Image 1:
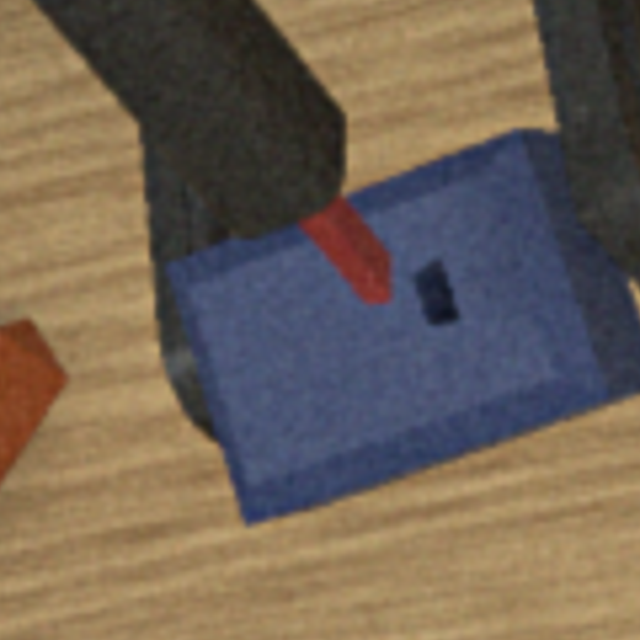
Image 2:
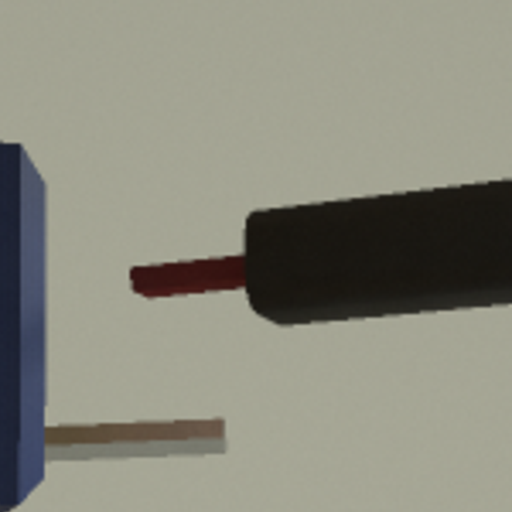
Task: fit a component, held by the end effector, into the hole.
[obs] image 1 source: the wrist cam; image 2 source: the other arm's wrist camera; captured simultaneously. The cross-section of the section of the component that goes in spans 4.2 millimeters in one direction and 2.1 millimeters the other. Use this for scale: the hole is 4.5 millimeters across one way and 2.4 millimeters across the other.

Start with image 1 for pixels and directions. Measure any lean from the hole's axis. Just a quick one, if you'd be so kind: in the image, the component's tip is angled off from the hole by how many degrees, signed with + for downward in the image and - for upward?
+38°

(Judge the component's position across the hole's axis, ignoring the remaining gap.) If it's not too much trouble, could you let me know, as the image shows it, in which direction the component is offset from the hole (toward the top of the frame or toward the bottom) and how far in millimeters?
Toward the top of the frame, 1.0 mm

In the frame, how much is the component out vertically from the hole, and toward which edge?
1.0 mm, toward the top edge

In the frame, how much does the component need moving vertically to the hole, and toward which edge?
1.0 mm, toward the bottom edge

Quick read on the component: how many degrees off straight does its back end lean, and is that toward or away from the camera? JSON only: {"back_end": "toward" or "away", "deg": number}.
{"back_end": "away", "deg": 12}

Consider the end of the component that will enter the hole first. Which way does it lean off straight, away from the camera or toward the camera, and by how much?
Toward the camera, 12°
